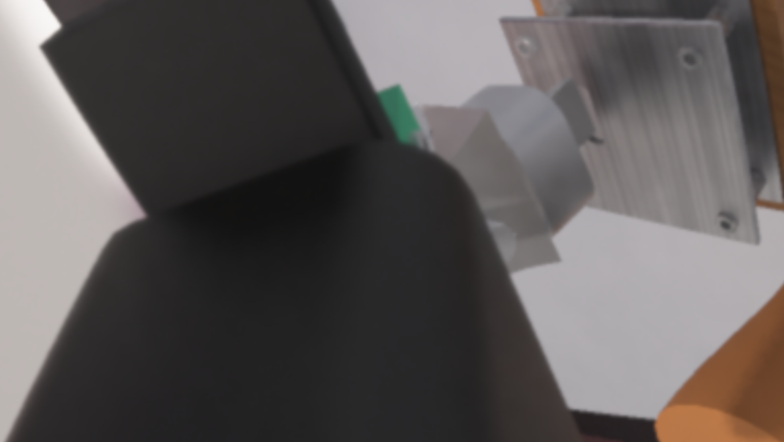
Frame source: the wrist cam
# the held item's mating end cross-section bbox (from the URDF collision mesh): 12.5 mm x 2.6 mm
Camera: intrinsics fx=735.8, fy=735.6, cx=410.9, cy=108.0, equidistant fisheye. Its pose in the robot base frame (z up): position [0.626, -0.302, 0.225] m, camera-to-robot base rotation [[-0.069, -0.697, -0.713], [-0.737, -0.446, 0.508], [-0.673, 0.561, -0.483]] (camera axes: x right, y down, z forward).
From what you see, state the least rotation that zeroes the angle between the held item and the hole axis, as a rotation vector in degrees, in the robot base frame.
[5, 2, 0]
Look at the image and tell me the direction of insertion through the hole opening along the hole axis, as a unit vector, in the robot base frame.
[0.00, 0.00, -1.00]
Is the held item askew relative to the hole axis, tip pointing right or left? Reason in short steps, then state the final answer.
Tip at (580, 104)
20 mm back along its center line: (509, 167)
If it were straight, that would be at (517, 169)
The difference has a component of 7.1 px left
At about 5.76 px/mm, that's 7.1 / 5.76 = 1.2 mm
Its back end leans asin(1.2 / 20) = 3° that way, so its tip points right
So: Right
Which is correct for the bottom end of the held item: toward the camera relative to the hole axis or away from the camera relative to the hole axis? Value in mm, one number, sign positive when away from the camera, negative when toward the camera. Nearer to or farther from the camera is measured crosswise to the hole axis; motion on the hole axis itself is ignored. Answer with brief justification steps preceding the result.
Tip at (580, 104), hole at (588, 115)
Gap along the axis ≈ 2.7 mm
Pushed straight in, it lands at (588, 96)
Its miss has a component of 13.5 px toward the camera
Scale that way ≈ 3.29 px/mm
Offset = 13.5 / 3.29 = 4.1 mm
So: -4.1
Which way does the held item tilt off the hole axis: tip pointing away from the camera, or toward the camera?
Toward
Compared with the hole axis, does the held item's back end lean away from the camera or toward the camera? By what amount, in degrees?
Away, 4 degrees
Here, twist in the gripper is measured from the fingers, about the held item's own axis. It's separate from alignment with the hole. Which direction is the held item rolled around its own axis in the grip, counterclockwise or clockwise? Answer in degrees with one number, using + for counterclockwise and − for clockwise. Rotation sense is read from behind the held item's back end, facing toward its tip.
7
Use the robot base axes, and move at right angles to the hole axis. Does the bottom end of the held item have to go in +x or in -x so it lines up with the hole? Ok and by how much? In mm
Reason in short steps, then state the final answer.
Move right ≈ 2.5 mm, along [-0.41, -0.91, 0.00]
Move away from the camera ≈ 4.1 mm, along [-0.91, 0.41, 0.00]
x: 2.5 × -0.41 + 4.1 × -0.91 = -4.8 mm
So: -x, 4.8 mm
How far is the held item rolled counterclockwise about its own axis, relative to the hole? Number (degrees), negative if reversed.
7
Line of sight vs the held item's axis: 56 degrees
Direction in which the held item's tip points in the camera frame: [0.73, -0.55, 0.41]
